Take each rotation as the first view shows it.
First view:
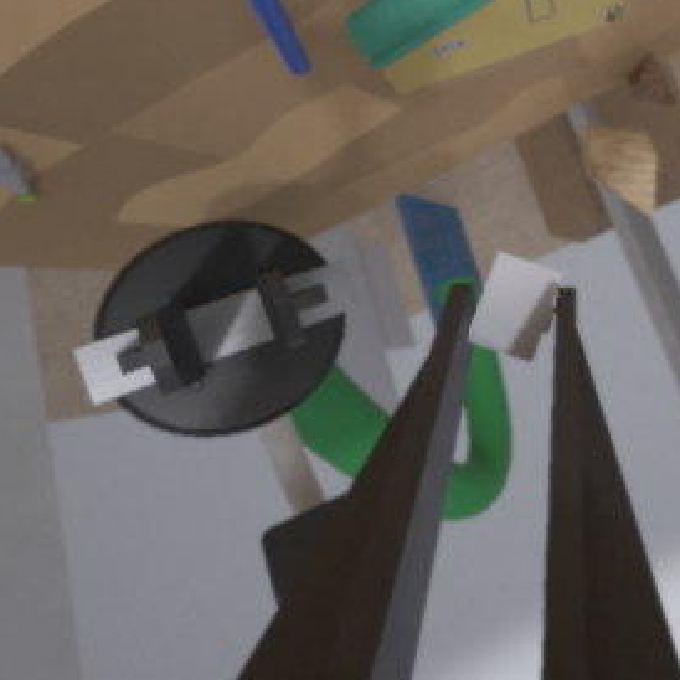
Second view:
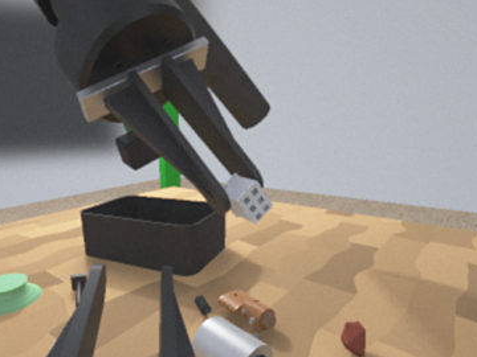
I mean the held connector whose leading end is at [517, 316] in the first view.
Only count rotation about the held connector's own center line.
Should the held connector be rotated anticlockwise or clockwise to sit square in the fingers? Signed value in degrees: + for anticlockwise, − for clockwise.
16
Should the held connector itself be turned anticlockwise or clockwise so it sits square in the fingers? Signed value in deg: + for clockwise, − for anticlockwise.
-16
